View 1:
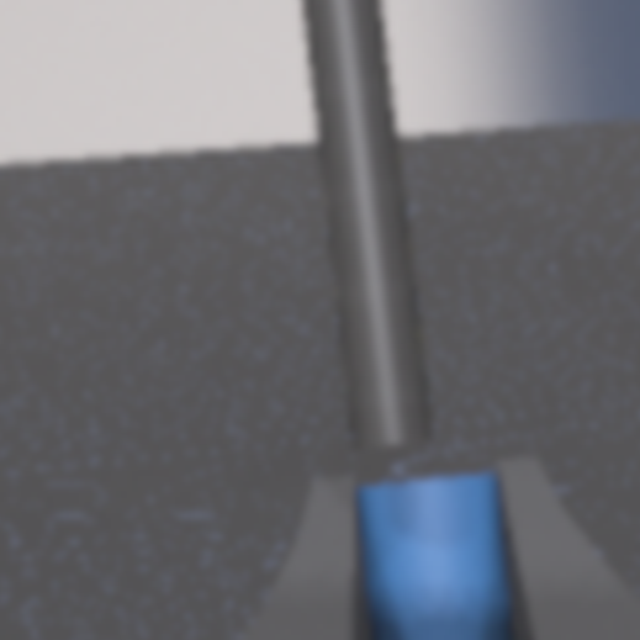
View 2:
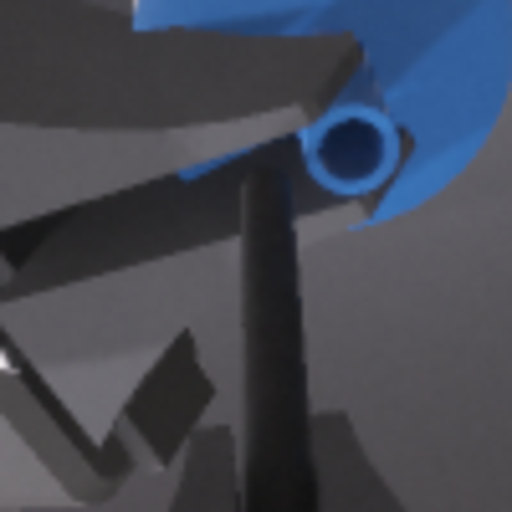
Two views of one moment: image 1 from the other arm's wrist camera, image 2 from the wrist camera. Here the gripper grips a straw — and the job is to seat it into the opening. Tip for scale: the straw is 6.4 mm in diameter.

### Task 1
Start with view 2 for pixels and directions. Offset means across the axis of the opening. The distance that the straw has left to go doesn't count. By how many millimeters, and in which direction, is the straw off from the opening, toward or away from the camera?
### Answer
1 mm away from the camera
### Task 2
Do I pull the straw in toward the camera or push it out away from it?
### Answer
Pull it in toward the camera, 1 mm.
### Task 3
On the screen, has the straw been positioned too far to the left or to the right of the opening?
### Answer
It has been positioned too far to the left.
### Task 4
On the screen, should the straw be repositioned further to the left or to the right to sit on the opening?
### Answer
It should be repositioned further to the right.
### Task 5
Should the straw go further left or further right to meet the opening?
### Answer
right
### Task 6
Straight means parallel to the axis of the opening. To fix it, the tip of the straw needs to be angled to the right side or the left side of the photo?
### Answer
It needs to be angled to the left side.
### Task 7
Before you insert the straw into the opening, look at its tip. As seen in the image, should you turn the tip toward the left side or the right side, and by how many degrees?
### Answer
The left side, 3 degrees
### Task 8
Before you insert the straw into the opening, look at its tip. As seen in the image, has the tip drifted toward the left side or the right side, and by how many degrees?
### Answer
The right side, 3 degrees
